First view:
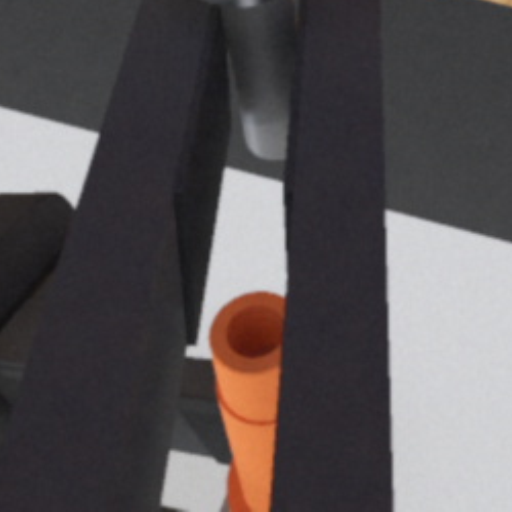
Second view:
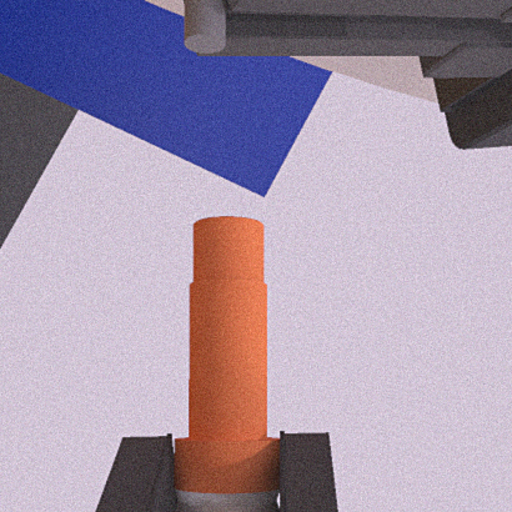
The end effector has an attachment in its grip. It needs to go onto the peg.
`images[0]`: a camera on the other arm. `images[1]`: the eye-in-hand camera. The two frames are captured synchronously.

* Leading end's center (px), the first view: (255, 331)
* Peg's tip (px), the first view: (279, 134)
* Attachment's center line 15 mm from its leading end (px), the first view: (267, 384)
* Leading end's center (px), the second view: (228, 224)
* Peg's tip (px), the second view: (204, 44)
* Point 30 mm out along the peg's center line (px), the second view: (204, 176)
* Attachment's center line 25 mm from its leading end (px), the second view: (228, 341)
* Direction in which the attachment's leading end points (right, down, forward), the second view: [0.00, -1.00, 0.04]
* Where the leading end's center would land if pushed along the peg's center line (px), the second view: (229, 29)
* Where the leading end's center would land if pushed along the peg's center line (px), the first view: (215, 149)
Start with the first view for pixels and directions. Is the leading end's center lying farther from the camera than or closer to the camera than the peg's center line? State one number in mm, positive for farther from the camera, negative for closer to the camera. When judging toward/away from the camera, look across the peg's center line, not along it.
-0.3
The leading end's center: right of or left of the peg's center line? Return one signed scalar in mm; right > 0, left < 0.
-8.9
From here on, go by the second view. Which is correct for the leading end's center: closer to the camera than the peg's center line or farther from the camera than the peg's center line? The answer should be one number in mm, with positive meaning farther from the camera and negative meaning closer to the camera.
-7.2
